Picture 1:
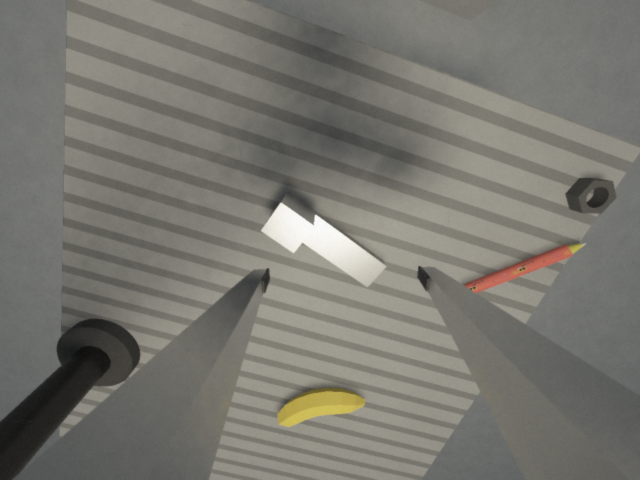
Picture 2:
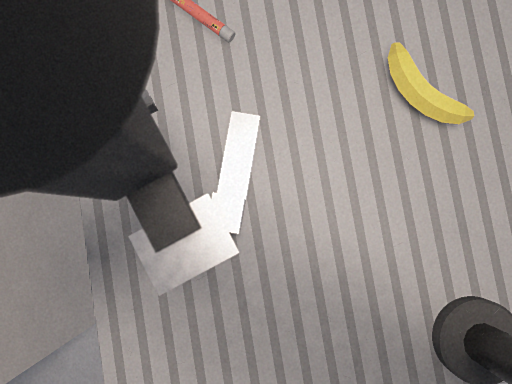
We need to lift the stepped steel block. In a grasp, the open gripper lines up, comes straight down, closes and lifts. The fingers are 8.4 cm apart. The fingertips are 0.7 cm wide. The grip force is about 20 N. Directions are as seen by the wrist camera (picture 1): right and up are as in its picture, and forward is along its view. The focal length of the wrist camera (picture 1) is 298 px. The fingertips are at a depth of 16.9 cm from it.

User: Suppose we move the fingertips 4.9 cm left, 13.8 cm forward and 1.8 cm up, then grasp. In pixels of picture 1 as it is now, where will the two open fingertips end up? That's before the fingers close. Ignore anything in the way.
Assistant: (244, 241) and (325, 240)

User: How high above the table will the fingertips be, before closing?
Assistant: 1.6 cm

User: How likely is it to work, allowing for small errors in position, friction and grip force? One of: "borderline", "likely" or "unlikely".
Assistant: unlikely
